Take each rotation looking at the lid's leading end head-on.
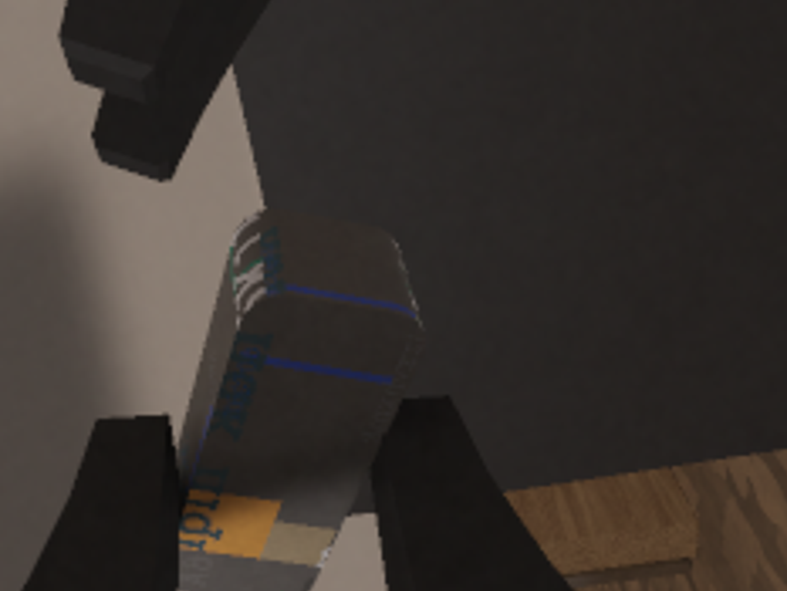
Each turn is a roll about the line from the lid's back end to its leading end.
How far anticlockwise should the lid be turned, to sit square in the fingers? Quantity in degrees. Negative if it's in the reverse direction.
-18

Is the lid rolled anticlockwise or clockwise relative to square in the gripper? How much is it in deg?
Anticlockwise, 18 degrees
